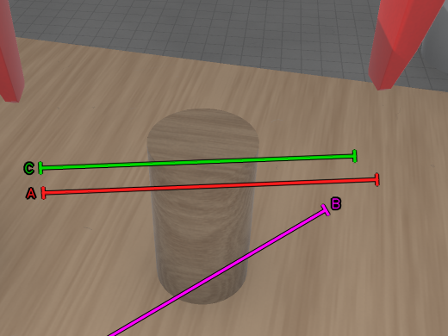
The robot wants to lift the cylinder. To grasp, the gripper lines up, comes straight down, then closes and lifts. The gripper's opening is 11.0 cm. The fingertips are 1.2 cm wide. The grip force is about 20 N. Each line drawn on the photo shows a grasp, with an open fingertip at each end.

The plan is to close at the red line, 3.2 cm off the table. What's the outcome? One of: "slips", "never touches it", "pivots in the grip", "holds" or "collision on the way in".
holds
